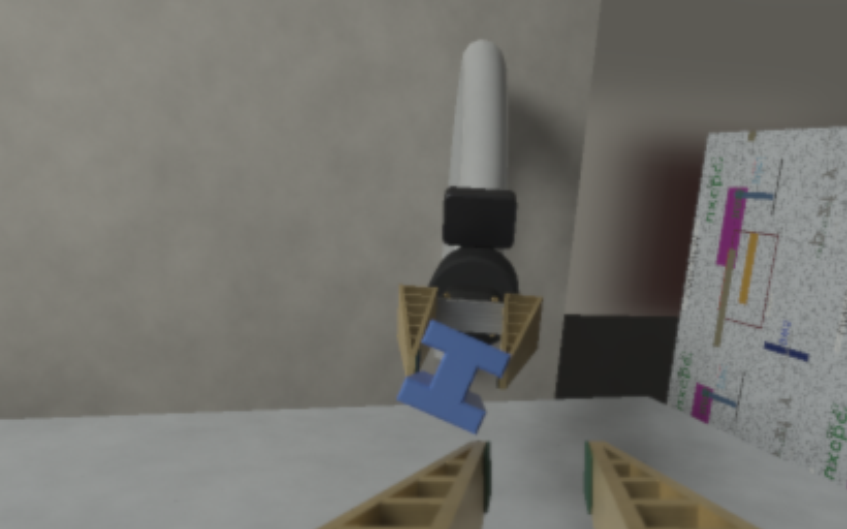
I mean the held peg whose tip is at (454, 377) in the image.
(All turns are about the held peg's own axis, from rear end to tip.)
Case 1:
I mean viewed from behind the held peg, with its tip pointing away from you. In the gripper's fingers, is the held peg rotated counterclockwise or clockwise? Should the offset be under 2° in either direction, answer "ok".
counterclockwise

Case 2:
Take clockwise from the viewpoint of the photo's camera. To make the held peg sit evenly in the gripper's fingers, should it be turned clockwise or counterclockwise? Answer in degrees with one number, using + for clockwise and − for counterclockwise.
-19
